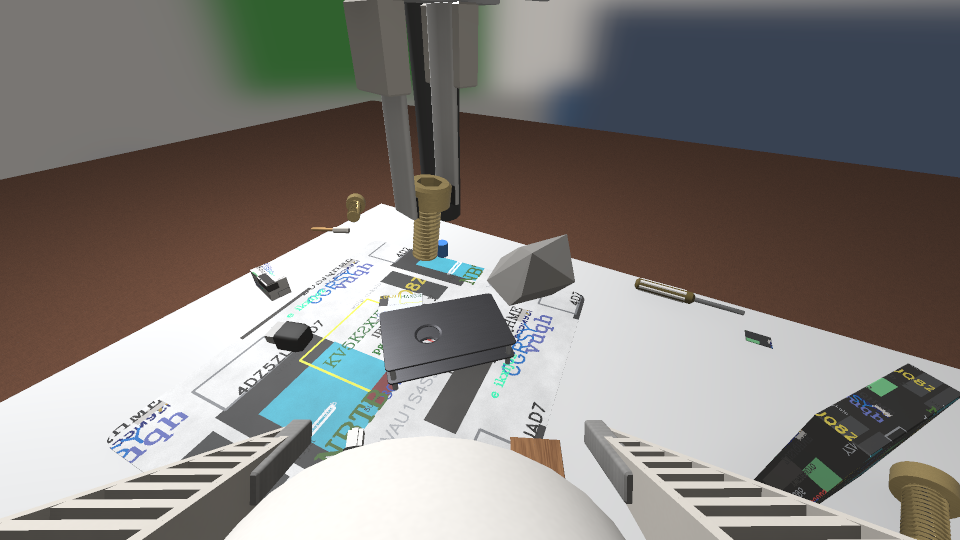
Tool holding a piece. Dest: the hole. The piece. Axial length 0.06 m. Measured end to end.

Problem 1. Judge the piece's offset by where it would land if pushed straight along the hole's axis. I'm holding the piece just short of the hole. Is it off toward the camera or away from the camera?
It's off toward the camera.
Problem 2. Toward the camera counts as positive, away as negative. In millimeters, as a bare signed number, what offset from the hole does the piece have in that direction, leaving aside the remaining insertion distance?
3.2
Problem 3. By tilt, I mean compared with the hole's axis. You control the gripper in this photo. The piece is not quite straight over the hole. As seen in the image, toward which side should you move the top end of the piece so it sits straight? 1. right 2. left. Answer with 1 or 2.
2
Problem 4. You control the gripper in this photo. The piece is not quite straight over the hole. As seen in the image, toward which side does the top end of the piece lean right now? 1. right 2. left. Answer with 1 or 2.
1
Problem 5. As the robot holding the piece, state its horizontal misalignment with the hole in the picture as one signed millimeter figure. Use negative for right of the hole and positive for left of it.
-3.1 mm
